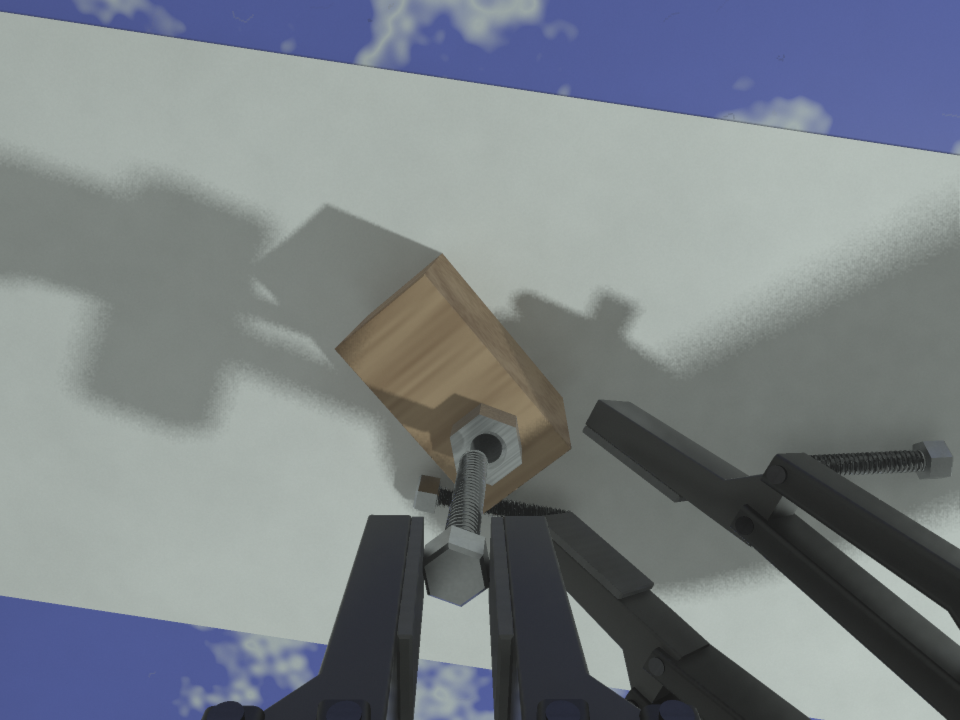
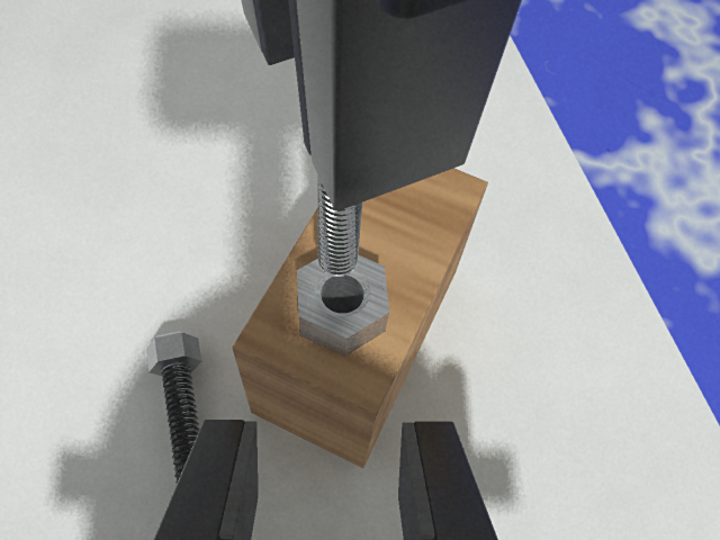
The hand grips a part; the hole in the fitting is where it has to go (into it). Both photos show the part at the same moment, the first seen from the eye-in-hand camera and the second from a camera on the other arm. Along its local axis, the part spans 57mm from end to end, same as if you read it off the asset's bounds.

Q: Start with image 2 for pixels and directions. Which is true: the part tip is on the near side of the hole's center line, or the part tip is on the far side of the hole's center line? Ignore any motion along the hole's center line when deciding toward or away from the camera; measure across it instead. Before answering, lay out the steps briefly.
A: Image 2: tip at (337, 260), hole at (342, 291)
Image 1: tip at (474, 462), hole at (485, 450)
Let g be the gap along the axis, d the offset away from image 2's camera, and s the offset to the right in image 2
s ≈ -1.3 mm
In image 2 it looks 6.0 mm out along the axis: 0.44 g + 0.9 d + 0.01 s = 6.0
In image 1 it looks 3.7 mm out along the axis: 0.38 g - 0.32 d - 0.87 s = 3.7
Solving: g = 8.8 mm, d = 2.4 mm
Answer: Far side

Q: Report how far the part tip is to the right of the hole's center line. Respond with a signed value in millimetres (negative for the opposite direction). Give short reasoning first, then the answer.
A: Tip at (337, 260), hole at (342, 291)
Gap along the axis ≈ 8.7 mm
Pushed straight in, it lands at (336, 280)
Its miss has a component of 6.2 px left
Scale that way ≈ 4.75 px/mm
Offset = 6.2 / 4.75 = 1.3 mm
Answer: -1.3

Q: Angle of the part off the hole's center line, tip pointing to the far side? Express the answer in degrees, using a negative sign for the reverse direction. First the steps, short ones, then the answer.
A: If it were straight, the part would be seen about 29° from end-on
It's seen about 29° from end-on
Its rear end leans 29 - 29 = 0°
Answer: 0

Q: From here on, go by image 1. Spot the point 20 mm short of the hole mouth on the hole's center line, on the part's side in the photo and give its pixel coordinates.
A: (482, 480)

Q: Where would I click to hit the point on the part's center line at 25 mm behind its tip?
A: (467, 504)

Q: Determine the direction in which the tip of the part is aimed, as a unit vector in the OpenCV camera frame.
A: [0.05, -0.26, 0.97]

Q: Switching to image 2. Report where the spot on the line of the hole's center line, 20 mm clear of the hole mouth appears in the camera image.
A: (345, 243)

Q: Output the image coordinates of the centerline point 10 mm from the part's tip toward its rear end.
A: (338, 234)

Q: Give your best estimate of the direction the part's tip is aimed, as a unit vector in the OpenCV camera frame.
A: [-0.05, 0.47, 0.88]

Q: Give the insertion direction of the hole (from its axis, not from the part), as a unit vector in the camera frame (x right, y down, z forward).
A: [-0.05, 0.47, 0.88]

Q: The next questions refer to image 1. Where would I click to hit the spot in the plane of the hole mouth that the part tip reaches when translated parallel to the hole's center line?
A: (476, 450)

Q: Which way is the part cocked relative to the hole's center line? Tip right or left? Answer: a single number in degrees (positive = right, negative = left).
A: 0

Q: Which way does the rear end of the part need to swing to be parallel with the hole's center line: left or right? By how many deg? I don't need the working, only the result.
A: 0 degrees

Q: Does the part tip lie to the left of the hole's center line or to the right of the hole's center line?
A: Left

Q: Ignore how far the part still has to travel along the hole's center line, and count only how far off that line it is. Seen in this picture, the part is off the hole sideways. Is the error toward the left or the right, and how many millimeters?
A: Toward the left, 2.7 mm
